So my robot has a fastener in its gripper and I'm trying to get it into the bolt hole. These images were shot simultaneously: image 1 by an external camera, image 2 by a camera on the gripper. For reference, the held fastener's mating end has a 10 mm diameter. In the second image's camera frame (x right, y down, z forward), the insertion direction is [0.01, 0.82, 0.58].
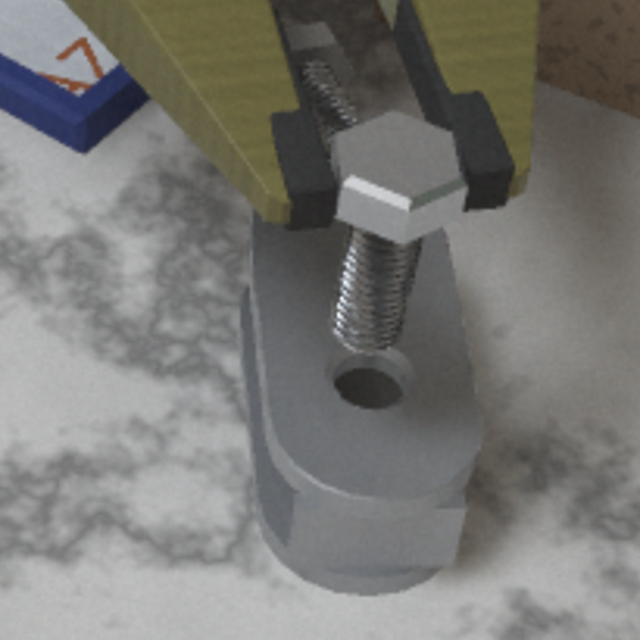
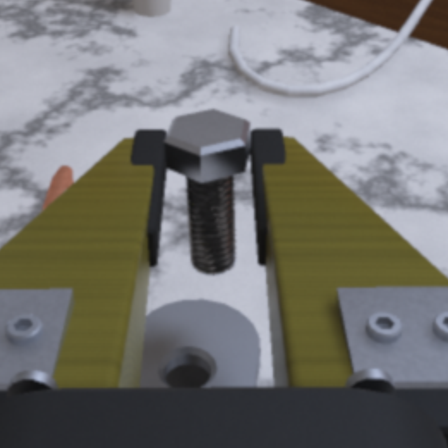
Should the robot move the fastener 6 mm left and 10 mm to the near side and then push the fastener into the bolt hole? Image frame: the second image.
Yes. It's already straight, so go ahead.
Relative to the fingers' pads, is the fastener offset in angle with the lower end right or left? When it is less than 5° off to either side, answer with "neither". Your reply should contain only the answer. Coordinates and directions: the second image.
neither
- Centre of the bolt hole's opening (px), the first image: (370, 375)
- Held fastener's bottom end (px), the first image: (364, 327)
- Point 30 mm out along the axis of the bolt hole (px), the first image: (395, 229)
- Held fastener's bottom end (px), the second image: (213, 261)
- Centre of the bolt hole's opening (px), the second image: (187, 368)
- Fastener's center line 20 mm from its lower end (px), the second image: (210, 183)
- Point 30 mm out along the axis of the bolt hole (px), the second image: (183, 264)
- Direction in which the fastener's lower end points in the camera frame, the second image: [0.03, 0.83, 0.56]
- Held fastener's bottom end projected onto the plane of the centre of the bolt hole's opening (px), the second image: (214, 335)
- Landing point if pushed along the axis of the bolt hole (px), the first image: (347, 433)
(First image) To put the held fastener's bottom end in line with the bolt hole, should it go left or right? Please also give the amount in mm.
Right, 2 mm
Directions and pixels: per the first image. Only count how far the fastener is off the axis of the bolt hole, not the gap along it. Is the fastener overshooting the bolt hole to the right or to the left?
left
